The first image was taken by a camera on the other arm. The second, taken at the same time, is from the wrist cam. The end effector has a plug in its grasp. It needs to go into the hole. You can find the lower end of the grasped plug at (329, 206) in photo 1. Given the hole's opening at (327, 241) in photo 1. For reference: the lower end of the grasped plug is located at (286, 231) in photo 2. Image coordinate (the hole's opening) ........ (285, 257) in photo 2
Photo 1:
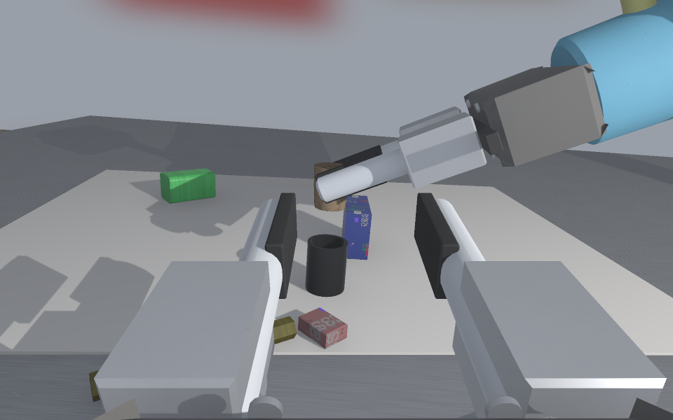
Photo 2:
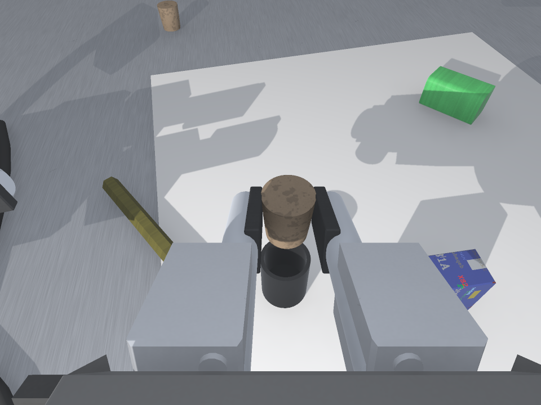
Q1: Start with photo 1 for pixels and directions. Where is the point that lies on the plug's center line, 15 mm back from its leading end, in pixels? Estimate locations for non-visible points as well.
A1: (331, 183)

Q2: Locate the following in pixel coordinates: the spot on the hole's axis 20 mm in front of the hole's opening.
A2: (329, 211)

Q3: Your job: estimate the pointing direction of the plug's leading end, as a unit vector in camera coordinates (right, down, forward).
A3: [-0.07, 0.95, 0.30]

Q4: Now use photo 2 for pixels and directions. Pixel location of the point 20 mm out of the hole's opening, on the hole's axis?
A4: (286, 235)

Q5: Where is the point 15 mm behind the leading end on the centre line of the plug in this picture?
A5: (287, 210)

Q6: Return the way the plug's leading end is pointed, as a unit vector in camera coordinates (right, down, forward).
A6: [0.00, 0.64, 0.77]

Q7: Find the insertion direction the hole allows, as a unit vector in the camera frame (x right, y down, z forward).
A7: [0.01, 0.64, 0.77]

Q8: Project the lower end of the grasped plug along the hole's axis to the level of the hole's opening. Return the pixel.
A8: (285, 257)

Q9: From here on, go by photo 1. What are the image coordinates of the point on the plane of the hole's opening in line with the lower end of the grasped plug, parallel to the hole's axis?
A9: (327, 241)
